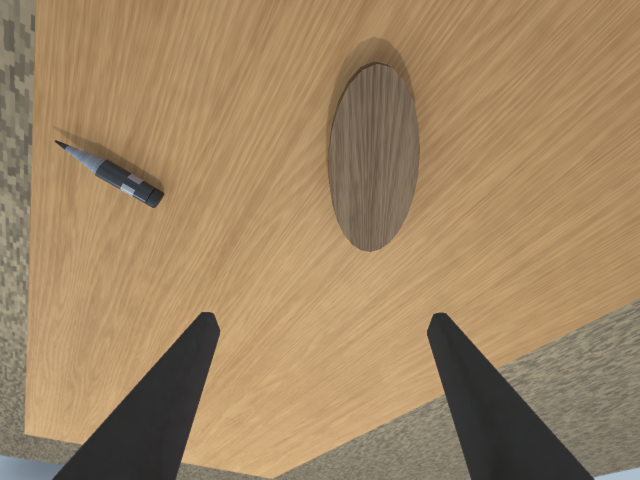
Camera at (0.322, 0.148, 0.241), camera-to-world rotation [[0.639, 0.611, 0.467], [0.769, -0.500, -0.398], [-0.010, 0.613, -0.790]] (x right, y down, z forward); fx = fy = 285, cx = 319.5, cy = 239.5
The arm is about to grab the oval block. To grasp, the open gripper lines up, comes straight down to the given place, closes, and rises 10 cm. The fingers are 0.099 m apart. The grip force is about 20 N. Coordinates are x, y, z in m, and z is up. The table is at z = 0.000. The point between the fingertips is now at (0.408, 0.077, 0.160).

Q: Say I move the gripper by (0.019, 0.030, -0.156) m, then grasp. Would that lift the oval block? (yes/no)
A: yes

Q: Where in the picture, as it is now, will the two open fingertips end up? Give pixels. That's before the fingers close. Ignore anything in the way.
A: (307, 171) and (419, 171)
